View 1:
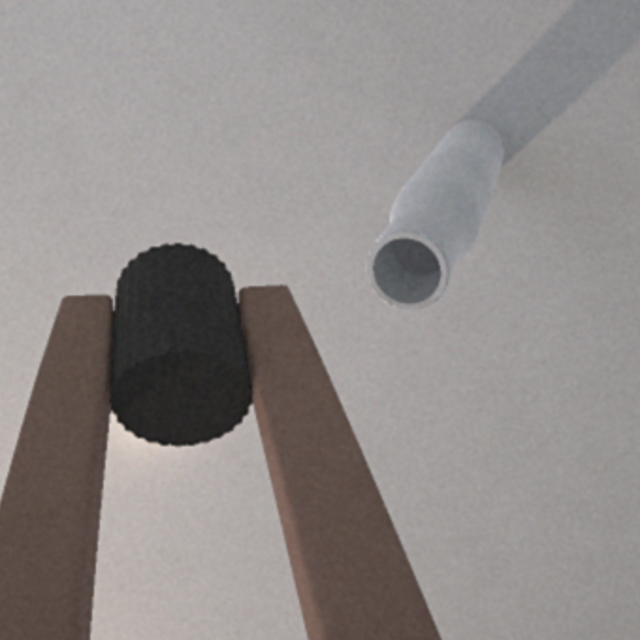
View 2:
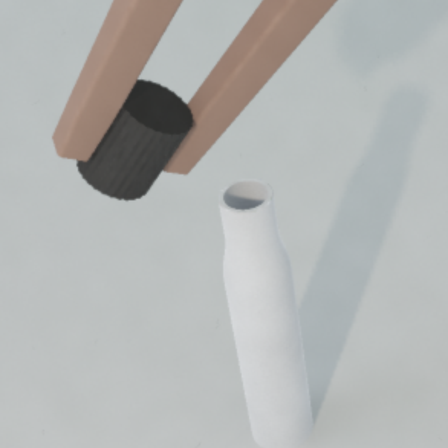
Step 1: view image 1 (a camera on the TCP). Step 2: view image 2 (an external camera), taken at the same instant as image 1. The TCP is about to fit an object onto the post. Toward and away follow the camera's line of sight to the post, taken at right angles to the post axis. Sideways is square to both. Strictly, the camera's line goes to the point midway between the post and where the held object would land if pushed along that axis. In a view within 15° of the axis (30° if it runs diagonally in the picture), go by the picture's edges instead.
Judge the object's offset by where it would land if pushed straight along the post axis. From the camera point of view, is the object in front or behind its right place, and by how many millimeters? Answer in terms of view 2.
In front, 10.0 mm
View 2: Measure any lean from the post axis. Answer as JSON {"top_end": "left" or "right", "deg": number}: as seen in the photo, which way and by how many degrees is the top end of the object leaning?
{"top_end": "right", "deg": 34}
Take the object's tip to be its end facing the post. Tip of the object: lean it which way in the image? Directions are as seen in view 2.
Right
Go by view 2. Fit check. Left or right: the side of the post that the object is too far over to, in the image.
Left
